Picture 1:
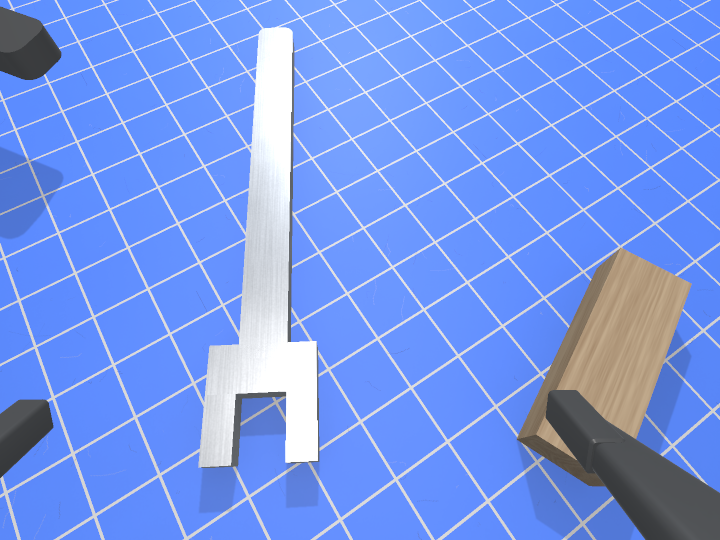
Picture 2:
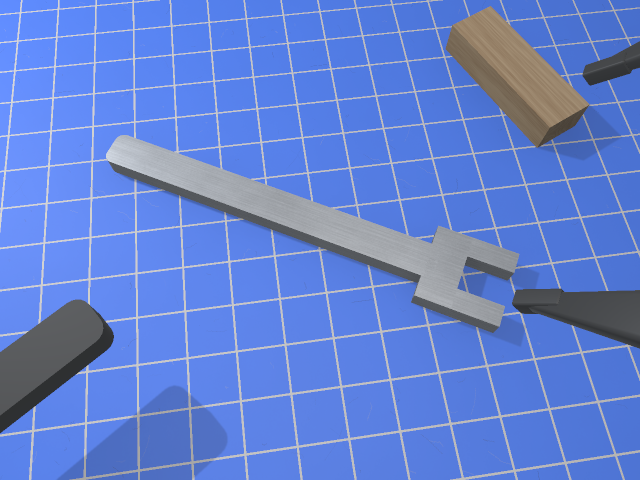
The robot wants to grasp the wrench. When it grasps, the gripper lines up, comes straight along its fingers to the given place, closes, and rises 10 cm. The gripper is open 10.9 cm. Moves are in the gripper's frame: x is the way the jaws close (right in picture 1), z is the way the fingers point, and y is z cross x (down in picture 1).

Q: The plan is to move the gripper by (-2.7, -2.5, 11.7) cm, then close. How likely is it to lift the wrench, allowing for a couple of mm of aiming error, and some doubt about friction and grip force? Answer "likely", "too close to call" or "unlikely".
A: likely

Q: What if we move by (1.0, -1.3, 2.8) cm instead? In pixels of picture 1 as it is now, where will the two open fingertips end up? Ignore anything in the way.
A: (146, 312) and (543, 307)

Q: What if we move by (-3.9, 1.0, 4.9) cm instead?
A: (32, 357) and (365, 352)
